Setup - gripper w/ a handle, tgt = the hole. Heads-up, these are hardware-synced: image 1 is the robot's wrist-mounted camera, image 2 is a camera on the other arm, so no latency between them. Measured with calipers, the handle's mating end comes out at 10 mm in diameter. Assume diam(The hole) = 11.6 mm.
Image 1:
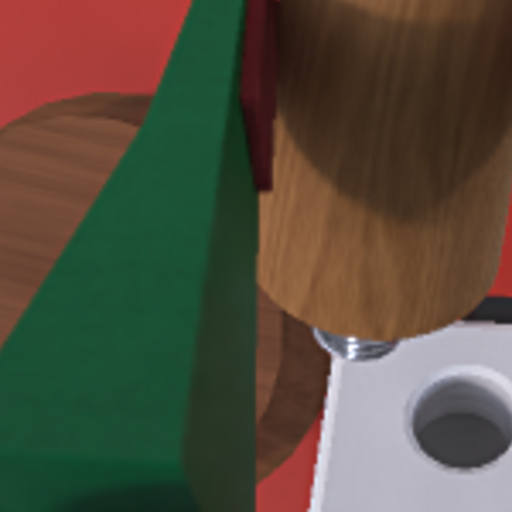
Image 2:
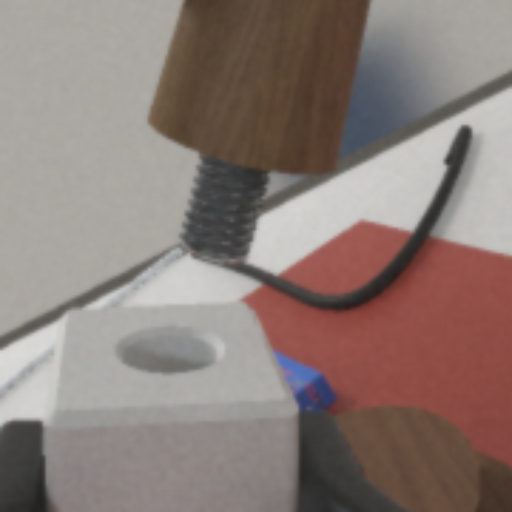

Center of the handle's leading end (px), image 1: (358, 327)
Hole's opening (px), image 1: (465, 418)
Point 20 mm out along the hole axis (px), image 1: (473, 356)
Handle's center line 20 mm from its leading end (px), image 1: (377, 208)
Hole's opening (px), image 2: (169, 348)
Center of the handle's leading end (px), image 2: (213, 248)
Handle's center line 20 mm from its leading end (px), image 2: (249, 106)
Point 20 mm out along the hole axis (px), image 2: (165, 185)
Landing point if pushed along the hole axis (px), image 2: (214, 308)
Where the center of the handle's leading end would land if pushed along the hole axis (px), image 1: (360, 354)
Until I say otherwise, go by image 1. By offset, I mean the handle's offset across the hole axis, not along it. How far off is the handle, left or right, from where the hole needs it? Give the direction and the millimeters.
11.4 mm left
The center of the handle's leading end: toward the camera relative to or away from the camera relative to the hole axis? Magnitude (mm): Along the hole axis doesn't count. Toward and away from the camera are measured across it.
8.0 mm away
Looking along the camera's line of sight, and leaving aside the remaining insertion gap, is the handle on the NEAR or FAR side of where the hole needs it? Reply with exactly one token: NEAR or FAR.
FAR
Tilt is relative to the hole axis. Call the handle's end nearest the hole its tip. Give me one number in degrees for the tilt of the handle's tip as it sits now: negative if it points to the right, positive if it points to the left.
+7.0°
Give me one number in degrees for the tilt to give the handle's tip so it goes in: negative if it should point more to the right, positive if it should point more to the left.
-7.0°
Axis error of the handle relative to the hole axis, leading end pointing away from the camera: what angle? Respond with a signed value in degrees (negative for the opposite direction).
-13.4
